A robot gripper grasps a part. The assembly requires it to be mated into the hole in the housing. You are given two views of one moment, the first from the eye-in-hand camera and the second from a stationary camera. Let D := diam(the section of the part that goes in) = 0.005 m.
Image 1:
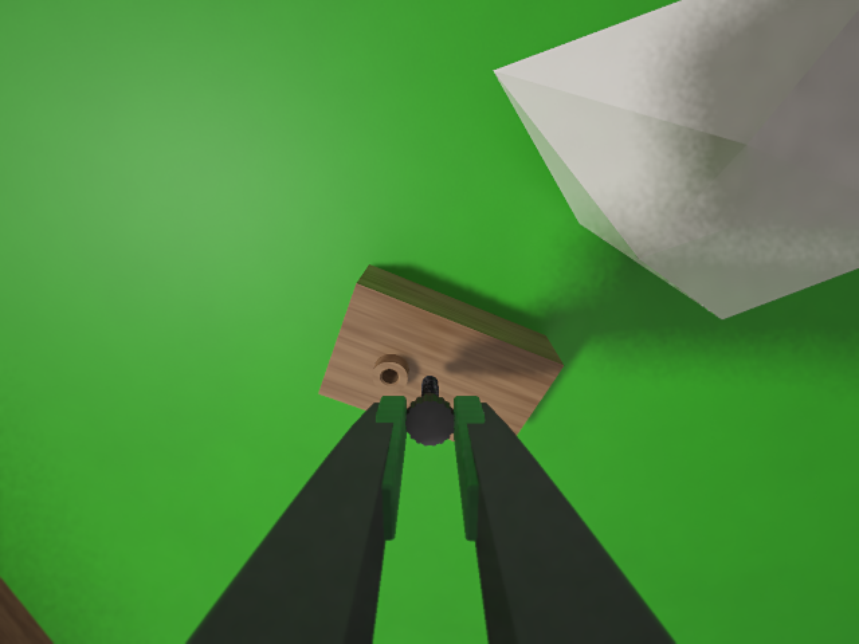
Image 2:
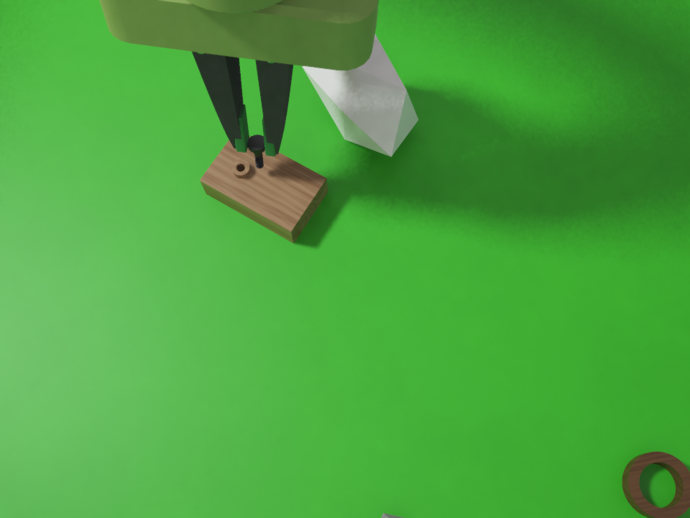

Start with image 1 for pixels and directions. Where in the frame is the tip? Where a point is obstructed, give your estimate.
(430, 382)

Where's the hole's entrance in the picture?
(389, 377)

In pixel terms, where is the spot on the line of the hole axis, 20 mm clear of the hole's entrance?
(380, 419)

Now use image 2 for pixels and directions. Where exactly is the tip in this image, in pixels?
(259, 165)

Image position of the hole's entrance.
(240, 167)

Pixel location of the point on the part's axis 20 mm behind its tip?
(257, 146)

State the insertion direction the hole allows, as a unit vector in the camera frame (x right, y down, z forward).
[0.02, 0.33, 0.94]

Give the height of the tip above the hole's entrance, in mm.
4 mm

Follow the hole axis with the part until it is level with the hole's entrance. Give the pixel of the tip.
(260, 168)

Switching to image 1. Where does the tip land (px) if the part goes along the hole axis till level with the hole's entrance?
(430, 375)

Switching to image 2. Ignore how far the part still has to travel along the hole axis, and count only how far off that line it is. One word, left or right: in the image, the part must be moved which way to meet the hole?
left

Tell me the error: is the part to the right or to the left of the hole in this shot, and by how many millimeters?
To the right, 12 millimeters

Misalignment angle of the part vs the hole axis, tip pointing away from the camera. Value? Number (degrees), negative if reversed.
-8.2

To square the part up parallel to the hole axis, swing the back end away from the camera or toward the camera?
Toward

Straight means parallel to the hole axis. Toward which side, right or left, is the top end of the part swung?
right

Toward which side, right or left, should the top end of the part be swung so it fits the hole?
left

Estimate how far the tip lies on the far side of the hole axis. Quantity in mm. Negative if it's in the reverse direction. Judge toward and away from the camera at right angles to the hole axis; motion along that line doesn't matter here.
-5

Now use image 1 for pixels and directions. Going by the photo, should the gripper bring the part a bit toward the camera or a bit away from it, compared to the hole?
A bit away from the camera, 3 mm.

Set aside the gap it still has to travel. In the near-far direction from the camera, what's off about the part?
It's too near the camera.
